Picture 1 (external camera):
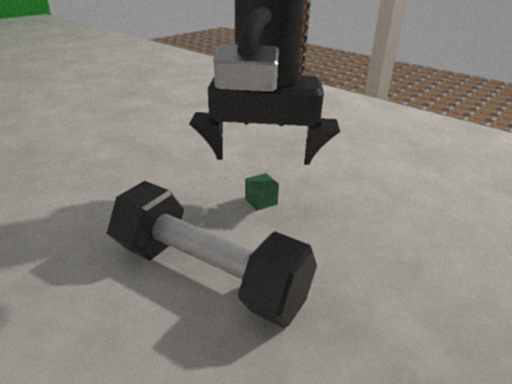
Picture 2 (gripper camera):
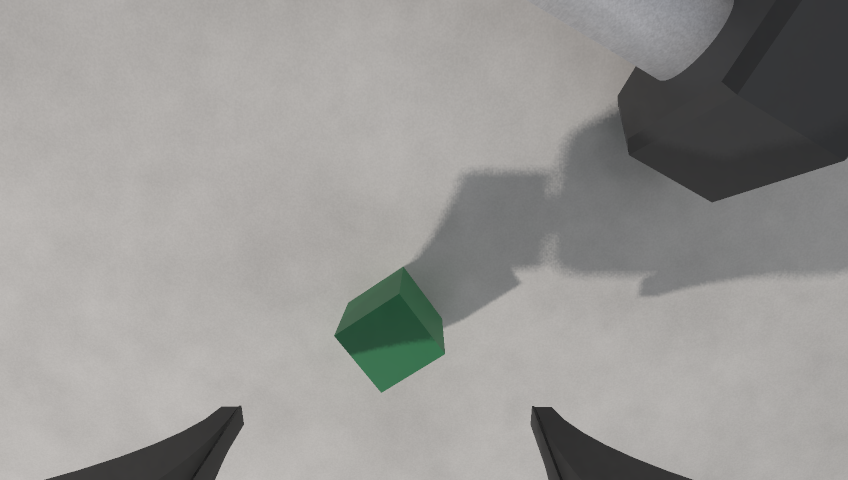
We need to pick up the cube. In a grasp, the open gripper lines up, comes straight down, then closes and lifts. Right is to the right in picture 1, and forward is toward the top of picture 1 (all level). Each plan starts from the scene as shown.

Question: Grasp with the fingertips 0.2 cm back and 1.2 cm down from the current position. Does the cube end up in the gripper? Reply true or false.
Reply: false

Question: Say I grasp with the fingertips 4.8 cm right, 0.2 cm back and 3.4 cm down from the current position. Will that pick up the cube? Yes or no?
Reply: No

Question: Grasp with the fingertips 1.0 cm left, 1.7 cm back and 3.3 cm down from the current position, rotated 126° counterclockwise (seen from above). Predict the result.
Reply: It's held firmly, and lifts cleanly.

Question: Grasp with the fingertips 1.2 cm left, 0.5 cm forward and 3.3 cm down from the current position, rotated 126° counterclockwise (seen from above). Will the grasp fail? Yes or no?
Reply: No

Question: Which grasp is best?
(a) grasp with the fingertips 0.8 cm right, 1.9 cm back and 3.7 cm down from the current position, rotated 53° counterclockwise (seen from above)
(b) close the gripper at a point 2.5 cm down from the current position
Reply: (a)

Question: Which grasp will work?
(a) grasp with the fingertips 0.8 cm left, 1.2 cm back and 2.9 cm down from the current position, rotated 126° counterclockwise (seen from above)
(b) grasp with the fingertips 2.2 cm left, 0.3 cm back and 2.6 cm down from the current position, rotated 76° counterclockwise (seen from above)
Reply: (a)
